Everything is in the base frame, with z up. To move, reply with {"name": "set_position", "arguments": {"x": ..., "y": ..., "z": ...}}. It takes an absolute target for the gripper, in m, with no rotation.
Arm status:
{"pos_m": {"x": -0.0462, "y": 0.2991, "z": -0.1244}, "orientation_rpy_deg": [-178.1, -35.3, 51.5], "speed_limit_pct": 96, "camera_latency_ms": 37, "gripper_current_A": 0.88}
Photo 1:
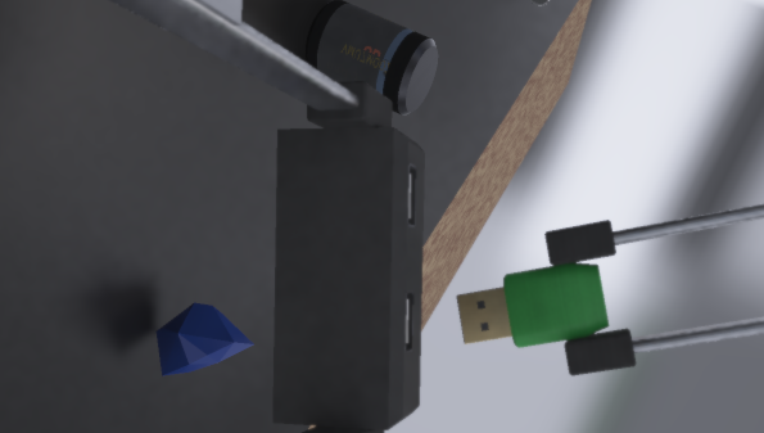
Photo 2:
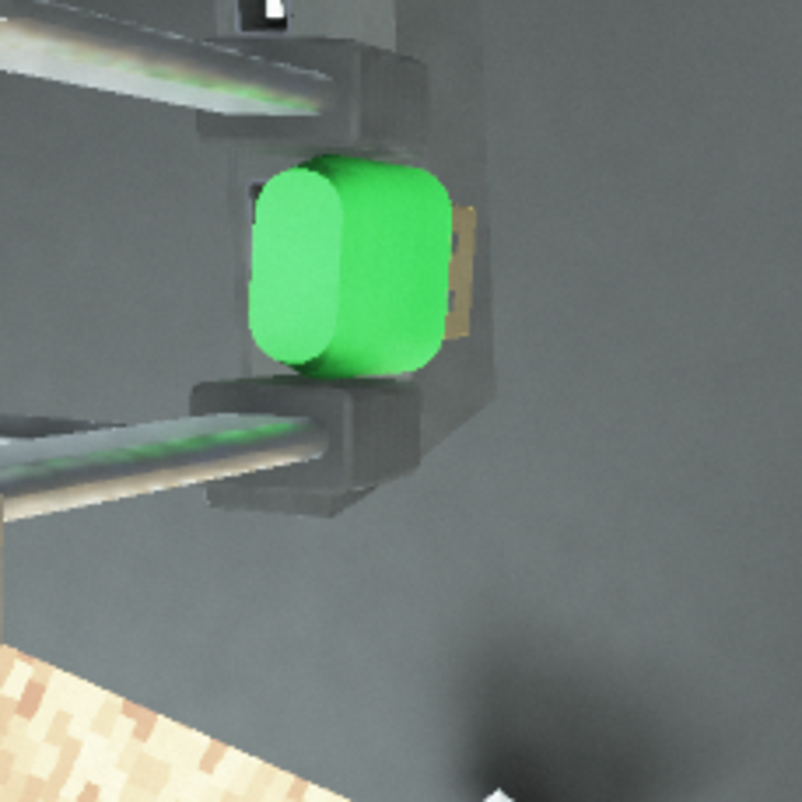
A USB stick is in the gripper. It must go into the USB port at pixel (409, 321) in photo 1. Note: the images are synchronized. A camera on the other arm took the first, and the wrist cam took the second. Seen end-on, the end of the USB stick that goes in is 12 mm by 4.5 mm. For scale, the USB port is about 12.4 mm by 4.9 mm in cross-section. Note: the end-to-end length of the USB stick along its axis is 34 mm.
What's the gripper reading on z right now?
-0.1244
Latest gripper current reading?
0.88 A
